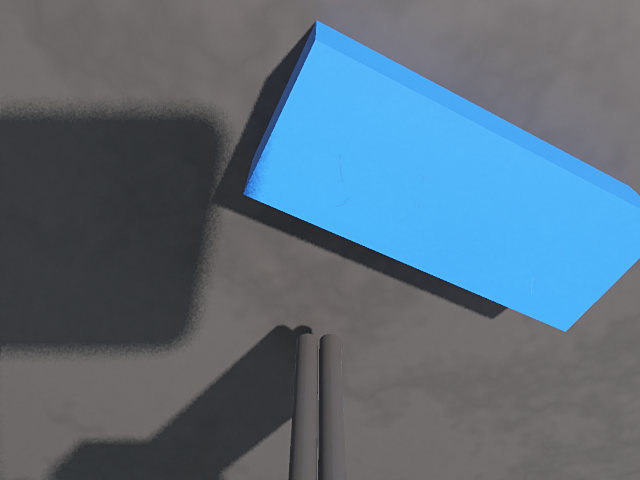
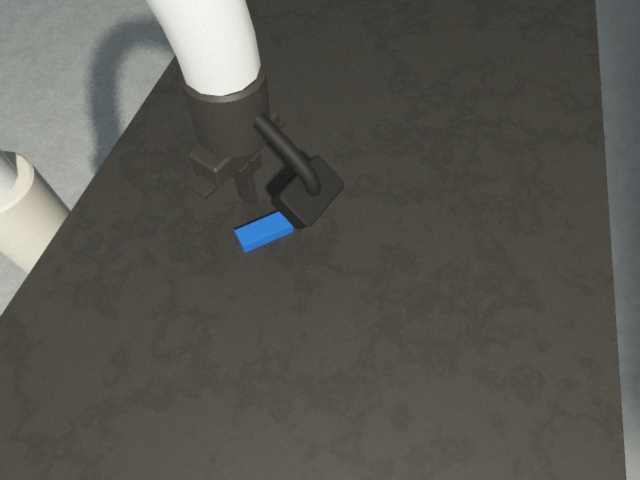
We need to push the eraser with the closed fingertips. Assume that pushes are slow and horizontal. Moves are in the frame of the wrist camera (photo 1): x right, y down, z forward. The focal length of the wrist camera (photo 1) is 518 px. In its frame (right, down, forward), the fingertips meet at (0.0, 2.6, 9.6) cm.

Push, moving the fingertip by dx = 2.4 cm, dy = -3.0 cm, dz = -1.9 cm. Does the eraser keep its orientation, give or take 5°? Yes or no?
No

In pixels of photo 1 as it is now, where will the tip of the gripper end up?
(479, 210)

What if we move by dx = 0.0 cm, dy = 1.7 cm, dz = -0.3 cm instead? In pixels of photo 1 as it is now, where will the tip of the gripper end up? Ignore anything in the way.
(319, 478)
